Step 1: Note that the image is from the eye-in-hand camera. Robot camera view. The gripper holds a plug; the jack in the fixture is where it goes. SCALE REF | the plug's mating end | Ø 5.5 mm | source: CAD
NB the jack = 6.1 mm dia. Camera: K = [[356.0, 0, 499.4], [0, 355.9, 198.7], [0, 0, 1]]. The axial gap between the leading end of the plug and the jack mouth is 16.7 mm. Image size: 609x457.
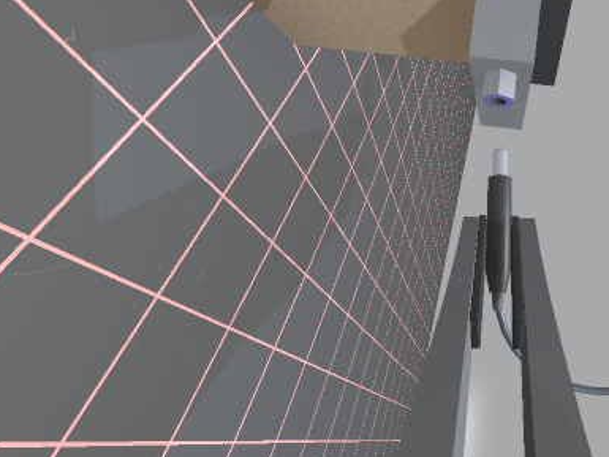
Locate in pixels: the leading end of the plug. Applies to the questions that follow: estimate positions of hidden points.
(500, 149)

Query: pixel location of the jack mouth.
(498, 101)

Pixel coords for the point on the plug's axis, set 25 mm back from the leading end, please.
(499, 216)

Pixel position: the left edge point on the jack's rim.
(489, 100)

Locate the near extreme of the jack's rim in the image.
(498, 97)

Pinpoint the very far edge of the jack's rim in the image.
(497, 104)

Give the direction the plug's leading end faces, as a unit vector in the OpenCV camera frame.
[0.02, -0.98, 0.21]

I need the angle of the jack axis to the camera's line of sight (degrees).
67

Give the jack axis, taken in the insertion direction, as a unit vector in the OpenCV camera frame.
[0.11, -0.99, 0.13]

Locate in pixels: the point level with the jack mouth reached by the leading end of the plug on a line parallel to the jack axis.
(505, 107)

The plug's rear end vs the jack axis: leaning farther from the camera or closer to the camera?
closer

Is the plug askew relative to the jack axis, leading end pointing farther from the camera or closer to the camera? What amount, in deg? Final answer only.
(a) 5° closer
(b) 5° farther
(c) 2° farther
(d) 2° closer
b

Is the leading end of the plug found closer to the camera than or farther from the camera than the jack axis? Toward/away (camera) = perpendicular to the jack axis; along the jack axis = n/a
farther

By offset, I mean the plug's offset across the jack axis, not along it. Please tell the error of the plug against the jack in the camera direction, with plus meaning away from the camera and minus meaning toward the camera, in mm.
+4.8 mm

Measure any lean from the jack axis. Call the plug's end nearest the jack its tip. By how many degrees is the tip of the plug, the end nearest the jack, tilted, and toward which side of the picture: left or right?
5° to the left

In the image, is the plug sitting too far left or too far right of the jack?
Right

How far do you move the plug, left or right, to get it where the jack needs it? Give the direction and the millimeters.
2.9 mm left

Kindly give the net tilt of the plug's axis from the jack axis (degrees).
7
